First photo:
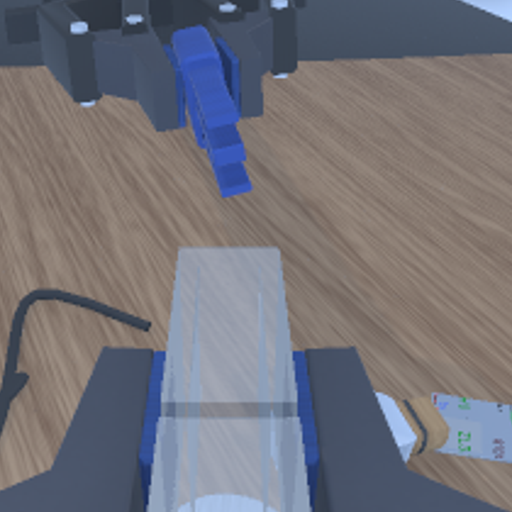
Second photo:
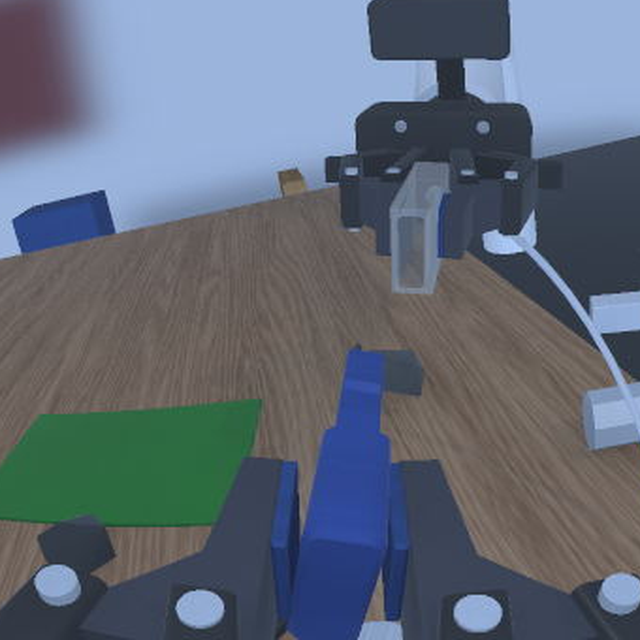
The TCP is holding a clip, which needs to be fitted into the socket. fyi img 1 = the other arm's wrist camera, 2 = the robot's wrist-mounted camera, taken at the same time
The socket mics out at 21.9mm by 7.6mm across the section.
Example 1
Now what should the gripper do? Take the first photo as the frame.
Tilt the clip's back end 10 degrees to the right and 5 degrees away from the viewer, pivoting on its tip. Roll it 10 degrees anticlockwise, as seen from its back end. Shift the clip 2.0 mm toward the viewer. Then slide it straight in.
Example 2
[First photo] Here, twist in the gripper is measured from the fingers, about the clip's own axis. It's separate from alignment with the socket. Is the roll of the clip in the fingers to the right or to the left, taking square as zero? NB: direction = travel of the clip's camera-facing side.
left
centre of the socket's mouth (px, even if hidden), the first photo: [229, 332]
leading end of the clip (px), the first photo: [229, 156]
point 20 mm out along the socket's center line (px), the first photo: [229, 252]
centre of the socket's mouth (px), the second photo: [411, 253]
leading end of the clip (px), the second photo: [358, 393]
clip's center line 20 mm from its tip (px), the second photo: [350, 461]
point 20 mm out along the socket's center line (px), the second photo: [398, 285]
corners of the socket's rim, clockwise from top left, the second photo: [397, 216], [424, 217], [424, 288], [398, 287]
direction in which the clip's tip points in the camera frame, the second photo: [0.08, -0.22, 0.97]
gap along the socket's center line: 61.2 mm
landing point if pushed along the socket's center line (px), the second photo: [410, 259]
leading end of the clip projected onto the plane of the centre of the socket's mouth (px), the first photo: [230, 344]
